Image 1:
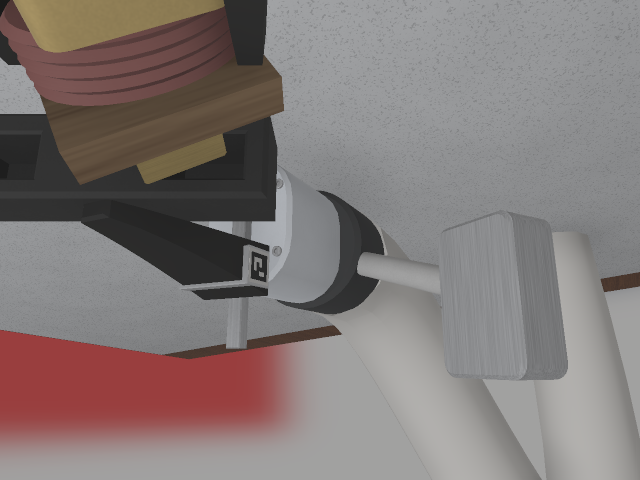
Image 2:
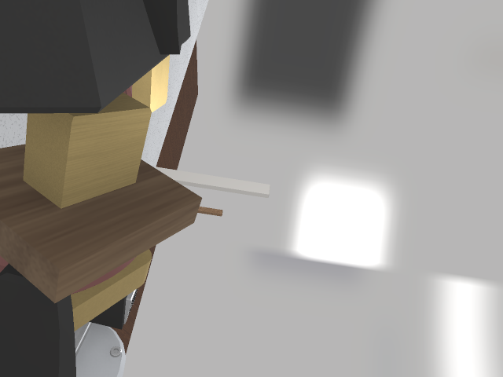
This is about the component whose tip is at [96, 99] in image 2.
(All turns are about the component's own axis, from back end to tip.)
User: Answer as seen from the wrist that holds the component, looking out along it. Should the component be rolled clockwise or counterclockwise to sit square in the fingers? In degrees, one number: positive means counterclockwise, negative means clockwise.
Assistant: -29
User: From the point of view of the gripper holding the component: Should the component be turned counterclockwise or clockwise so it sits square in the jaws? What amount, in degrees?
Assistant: 29° clockwise
